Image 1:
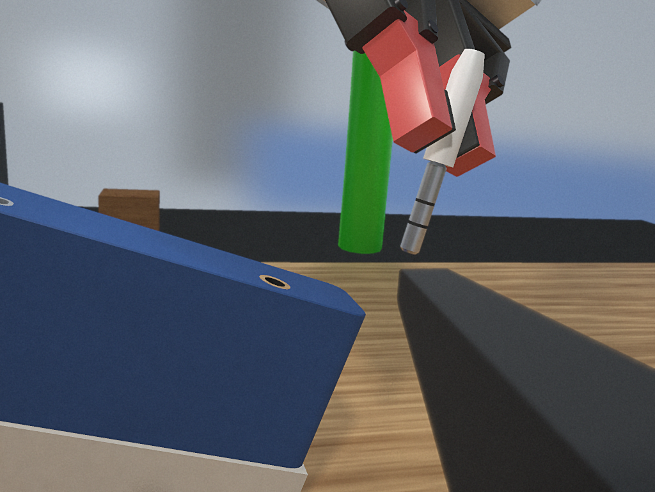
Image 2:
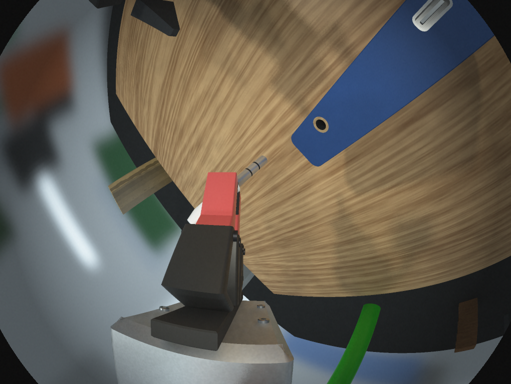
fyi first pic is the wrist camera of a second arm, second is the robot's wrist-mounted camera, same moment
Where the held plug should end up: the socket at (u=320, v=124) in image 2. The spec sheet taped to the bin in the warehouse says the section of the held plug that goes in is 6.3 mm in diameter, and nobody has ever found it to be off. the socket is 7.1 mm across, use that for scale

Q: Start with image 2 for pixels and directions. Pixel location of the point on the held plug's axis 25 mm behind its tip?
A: x=239, y=180
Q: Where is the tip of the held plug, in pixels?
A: x=264, y=158
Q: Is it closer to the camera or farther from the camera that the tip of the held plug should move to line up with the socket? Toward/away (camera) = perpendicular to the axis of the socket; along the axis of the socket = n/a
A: Closer
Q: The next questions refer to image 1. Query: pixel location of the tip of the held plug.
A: x=408, y=251
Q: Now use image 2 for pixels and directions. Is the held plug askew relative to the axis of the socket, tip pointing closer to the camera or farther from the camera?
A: Farther
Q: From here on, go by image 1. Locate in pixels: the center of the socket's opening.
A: x=275, y=282
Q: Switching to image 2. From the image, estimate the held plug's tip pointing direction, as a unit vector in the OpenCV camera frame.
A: [0.65, -0.63, 0.42]
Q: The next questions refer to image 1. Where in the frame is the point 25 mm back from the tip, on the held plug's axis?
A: x=433, y=178
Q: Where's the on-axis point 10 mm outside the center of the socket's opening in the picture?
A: x=286, y=253
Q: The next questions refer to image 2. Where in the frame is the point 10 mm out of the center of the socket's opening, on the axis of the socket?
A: x=312, y=131
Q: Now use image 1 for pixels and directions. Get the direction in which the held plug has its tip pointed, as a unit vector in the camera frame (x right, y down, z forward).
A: [-0.29, 0.95, 0.15]
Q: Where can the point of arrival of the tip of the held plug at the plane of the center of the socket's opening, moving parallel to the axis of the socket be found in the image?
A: x=379, y=320
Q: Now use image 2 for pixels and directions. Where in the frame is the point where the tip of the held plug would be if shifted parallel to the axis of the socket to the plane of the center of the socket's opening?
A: x=286, y=140
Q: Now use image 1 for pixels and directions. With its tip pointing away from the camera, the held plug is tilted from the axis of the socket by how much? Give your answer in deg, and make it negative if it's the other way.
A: 1
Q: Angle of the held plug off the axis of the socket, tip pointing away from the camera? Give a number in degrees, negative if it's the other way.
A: 1
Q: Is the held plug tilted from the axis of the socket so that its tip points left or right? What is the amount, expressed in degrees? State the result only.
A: 5 deg right
